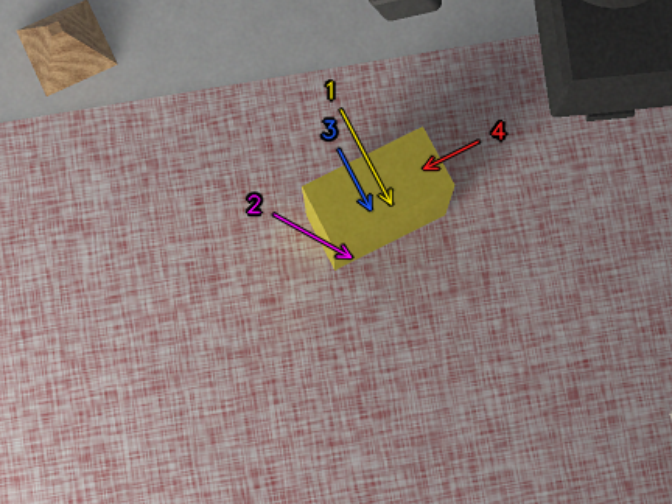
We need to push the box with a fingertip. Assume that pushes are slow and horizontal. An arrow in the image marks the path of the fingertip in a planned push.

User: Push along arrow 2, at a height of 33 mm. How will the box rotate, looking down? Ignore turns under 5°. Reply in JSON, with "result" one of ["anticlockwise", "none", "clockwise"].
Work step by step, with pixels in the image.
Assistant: The push goes from (274, 214) to (350, 257).
In the image, it goes mostly right.
The center of mass is at (377, 201).
The push's line passes below the center of mass.
Pushing right, below the center of mass, turns it counterclockwise.
Answer: {"result": "anticlockwise"}
